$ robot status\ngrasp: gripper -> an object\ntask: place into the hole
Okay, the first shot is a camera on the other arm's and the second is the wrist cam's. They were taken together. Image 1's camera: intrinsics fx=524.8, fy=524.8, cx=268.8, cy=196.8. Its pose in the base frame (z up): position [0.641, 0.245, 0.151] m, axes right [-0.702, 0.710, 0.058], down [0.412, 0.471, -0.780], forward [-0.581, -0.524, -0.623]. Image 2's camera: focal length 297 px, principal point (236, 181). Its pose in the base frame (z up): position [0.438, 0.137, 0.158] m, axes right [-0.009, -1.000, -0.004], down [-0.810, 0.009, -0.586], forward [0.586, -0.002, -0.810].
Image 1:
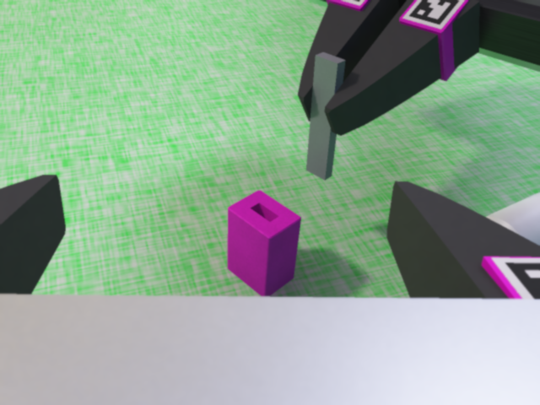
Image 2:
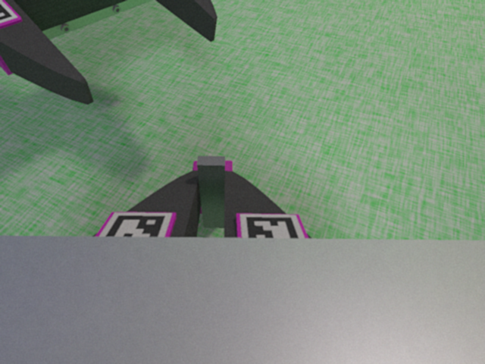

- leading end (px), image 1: (318, 173)
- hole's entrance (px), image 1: (264, 212)
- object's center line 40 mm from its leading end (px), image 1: (328, 77)
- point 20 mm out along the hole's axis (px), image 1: (267, 166)
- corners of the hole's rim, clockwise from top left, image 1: (249, 208), (259, 202), (279, 216), (270, 222)
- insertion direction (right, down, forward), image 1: [-0.06, 0.78, 0.62]
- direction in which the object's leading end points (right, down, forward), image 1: [-0.03, 0.80, 0.60]
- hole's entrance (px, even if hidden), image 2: (212, 171)
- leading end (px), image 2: (213, 224)
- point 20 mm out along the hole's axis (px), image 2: (209, 146)
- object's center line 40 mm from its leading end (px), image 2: (211, 172)
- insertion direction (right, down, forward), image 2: [0.00, 0.59, 0.81]
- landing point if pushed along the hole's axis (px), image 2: (214, 224)
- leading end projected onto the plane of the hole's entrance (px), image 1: (318, 174)
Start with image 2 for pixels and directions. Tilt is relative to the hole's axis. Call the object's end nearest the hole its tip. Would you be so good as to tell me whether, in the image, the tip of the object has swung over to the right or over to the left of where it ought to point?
It has swung 3° over to the left.
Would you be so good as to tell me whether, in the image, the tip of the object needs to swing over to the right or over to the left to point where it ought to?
It needs to swing 3° over to the right.
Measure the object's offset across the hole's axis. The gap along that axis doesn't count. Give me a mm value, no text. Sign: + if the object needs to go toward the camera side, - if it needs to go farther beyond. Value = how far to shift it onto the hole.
-31.9
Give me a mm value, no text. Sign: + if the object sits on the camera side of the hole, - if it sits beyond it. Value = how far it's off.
31.9
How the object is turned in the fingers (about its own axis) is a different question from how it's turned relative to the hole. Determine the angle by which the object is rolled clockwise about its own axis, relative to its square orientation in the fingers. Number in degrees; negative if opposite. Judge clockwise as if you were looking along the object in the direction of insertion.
0
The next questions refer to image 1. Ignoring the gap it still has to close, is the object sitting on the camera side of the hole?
No
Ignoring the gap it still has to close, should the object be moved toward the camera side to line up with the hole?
Yes
